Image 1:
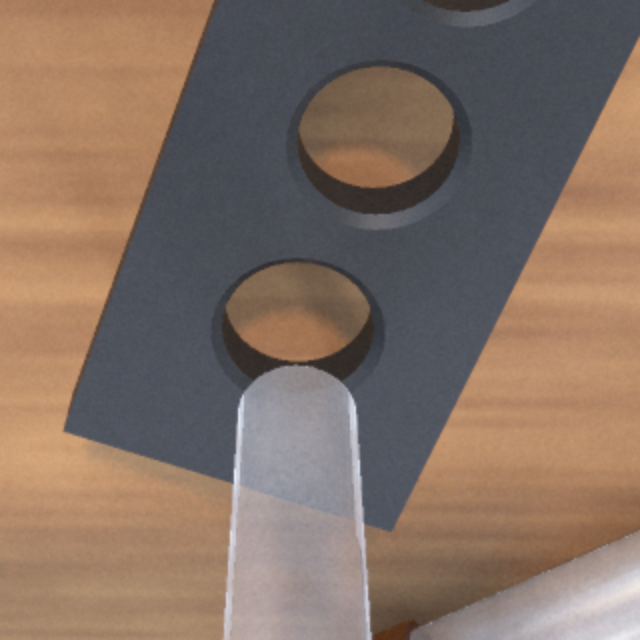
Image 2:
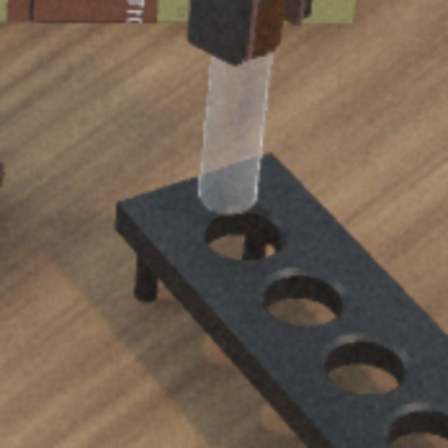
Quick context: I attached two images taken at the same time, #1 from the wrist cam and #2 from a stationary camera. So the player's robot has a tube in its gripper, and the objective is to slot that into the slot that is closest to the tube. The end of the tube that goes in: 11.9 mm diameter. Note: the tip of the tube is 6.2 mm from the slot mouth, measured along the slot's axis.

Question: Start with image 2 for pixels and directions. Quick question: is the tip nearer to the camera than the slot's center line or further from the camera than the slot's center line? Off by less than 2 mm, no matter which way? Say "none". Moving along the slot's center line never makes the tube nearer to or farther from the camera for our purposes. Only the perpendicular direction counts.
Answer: further
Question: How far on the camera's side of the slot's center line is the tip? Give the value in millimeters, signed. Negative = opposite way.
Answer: -3
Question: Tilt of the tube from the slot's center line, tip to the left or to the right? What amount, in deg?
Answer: 0 degrees
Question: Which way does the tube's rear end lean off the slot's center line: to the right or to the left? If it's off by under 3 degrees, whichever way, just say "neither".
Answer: neither
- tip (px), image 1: [297, 410]
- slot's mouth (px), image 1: [297, 334]
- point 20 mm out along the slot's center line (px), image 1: [297, 452]
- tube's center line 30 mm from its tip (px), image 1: [297, 623]
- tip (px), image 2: [227, 198]
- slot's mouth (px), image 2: [243, 232]
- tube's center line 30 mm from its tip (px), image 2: [239, 80]
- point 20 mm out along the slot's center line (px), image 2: [252, 155]
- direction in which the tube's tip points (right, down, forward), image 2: [-0.01, 0.75, 0.67]
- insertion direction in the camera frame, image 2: [-0.01, 0.75, 0.67]
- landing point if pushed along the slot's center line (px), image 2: [224, 221]
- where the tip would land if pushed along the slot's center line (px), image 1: [297, 376]
